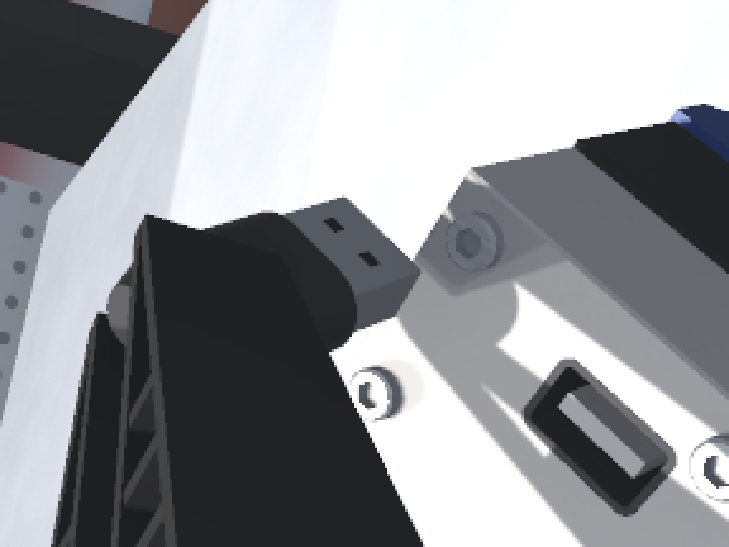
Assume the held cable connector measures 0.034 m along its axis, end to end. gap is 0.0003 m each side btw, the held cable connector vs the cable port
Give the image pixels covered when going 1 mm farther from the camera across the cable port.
8.7
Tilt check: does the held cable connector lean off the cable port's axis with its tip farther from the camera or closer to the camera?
Closer
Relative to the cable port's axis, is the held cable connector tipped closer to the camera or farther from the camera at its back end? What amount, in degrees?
Farther, 5°
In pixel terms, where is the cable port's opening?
[596, 436]
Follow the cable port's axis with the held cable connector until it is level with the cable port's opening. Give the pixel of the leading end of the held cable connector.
[387, 251]
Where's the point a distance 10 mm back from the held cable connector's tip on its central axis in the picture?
[308, 277]
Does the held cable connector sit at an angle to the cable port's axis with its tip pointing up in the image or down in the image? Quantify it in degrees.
Up, 3°
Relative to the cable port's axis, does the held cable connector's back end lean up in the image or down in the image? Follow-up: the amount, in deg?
Down, 3°
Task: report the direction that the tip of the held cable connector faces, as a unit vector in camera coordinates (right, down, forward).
[0.79, -0.26, 0.55]
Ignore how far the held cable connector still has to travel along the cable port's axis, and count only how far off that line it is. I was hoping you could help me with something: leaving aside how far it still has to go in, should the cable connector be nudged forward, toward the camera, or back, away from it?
forward
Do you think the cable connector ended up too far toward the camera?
No
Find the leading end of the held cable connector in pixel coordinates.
[370, 255]
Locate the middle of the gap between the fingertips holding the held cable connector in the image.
[182, 294]
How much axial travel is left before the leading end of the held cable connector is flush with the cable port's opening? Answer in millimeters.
3 mm
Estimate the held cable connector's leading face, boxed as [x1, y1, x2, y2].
[320, 193, 423, 318]
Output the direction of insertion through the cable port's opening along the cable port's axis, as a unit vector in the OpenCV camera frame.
[0.76, -0.20, 0.62]
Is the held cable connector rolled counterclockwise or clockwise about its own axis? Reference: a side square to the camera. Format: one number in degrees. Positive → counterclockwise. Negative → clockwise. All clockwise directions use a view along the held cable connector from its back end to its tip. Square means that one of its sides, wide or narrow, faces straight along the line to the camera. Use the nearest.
+34
